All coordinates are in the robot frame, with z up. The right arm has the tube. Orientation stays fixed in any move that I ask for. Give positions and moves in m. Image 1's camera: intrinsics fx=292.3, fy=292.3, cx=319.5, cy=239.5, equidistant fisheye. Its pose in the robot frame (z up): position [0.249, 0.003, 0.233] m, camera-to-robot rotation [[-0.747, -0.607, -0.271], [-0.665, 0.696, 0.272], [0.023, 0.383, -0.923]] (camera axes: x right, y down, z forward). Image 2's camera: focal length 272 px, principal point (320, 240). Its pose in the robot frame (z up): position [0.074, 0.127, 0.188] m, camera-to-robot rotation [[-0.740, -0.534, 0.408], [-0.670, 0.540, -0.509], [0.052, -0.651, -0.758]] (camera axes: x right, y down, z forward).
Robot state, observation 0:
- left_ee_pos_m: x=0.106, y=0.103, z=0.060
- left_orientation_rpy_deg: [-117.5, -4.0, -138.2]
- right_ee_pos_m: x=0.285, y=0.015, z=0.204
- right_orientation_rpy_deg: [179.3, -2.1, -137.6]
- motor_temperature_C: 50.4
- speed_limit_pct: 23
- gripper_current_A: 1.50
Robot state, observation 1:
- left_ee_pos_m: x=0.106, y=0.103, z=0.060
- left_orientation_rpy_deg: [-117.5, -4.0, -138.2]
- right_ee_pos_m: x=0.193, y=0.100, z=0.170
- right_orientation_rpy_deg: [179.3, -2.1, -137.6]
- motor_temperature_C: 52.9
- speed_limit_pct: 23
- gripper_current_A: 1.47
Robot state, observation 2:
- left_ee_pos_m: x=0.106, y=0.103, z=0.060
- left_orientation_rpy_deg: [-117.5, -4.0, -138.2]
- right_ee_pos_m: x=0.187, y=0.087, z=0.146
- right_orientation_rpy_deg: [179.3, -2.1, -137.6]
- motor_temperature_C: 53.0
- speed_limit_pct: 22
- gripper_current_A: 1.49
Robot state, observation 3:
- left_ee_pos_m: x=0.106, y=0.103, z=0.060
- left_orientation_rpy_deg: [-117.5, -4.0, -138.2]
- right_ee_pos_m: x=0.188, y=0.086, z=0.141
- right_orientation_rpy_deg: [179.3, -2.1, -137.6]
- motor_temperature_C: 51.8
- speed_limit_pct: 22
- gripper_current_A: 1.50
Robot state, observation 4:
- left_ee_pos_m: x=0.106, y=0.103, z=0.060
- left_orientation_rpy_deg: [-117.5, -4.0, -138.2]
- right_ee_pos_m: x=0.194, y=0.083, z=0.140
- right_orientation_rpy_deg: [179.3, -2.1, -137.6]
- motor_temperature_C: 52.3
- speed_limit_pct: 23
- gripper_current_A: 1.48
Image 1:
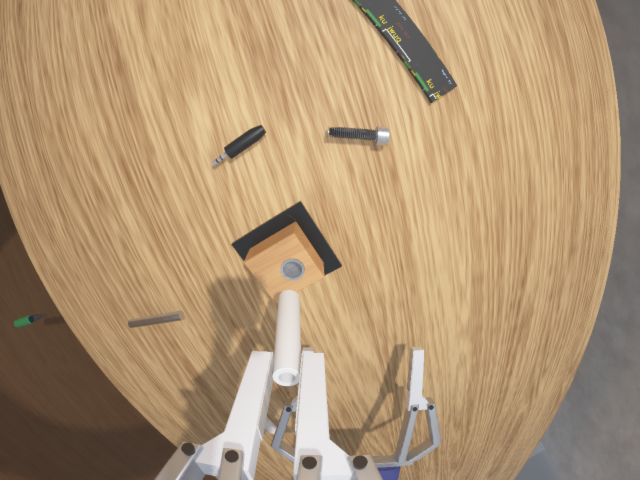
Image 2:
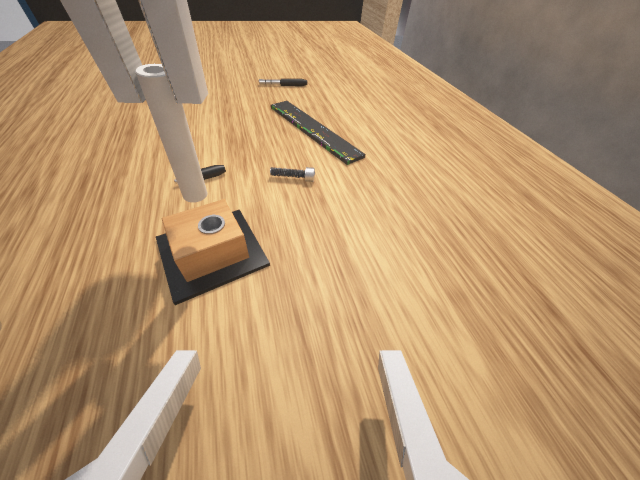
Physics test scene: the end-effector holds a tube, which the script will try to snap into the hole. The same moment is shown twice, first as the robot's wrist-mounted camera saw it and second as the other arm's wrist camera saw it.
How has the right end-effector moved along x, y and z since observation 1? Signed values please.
x=0.001, y=-0.017, z=-0.030

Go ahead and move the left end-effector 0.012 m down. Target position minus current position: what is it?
x=0.000, y=0.000, z=-0.012
